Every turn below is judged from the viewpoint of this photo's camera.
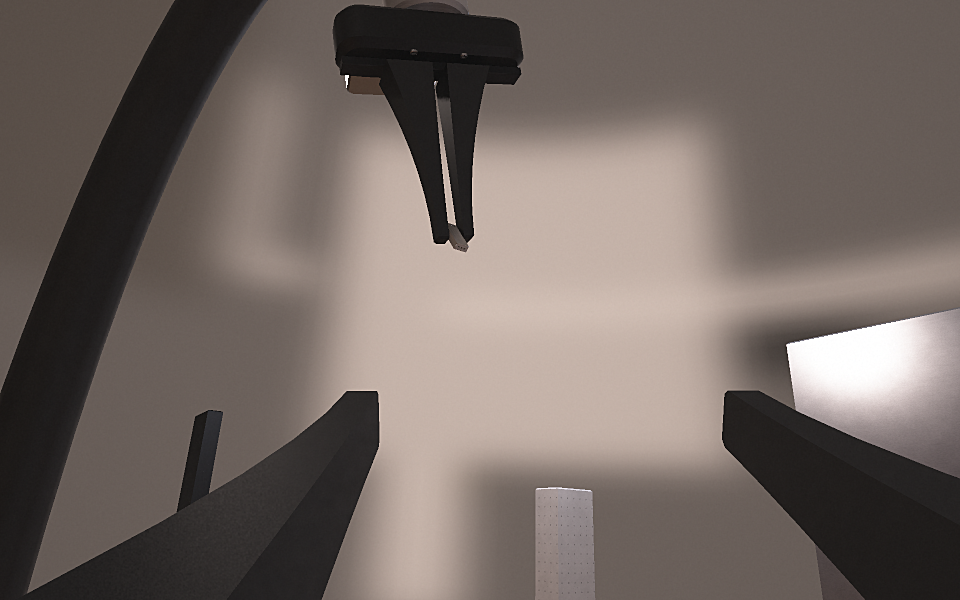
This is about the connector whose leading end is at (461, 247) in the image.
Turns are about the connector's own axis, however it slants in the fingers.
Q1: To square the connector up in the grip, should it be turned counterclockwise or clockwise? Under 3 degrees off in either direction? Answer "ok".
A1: counterclockwise

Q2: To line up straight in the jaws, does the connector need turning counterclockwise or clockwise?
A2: counterclockwise
